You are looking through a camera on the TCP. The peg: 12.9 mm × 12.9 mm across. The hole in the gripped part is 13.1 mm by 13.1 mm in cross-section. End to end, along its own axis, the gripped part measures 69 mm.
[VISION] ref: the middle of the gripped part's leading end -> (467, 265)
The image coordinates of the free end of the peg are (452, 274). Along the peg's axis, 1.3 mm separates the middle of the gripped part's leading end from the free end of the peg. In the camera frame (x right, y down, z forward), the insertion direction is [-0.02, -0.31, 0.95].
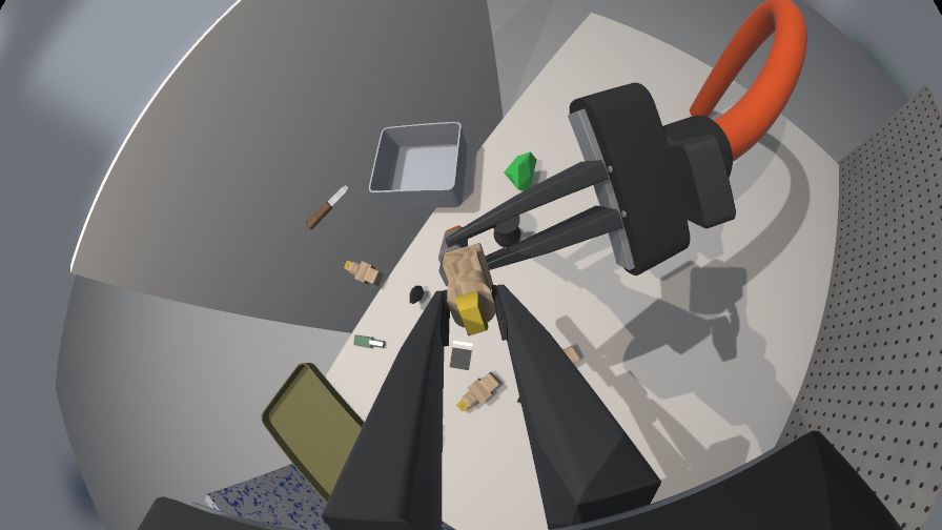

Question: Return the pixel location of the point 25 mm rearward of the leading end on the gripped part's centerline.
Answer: (469, 281)

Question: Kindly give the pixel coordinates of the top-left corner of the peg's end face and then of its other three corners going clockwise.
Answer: (437, 269), (457, 260), (466, 279), (446, 288)

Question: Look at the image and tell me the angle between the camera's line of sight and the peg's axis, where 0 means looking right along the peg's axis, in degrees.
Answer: 18.5

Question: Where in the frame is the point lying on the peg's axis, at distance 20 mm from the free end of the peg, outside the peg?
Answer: (450, 286)

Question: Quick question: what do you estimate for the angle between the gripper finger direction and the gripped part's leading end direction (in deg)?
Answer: 0.0

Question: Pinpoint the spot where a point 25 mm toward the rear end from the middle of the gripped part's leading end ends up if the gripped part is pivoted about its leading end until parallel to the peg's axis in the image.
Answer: (468, 279)

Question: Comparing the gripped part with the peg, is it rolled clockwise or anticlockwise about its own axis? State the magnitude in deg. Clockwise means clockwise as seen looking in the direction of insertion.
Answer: 5.8° clockwise

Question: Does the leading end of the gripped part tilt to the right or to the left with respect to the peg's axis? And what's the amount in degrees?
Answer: 1.2° left

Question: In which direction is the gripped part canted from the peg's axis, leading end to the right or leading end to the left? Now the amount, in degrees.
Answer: 1.2° left

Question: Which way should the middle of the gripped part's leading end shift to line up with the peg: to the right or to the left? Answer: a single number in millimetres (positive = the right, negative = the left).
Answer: -9.0

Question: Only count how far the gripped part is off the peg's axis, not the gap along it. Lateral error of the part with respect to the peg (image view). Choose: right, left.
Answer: Right

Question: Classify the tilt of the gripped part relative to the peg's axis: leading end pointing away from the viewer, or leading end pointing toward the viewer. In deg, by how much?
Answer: 1.5° toward

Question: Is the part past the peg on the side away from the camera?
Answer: No

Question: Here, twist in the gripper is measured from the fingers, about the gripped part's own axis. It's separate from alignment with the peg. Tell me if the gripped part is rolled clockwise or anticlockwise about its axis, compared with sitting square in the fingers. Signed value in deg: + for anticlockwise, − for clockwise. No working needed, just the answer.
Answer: 12.0
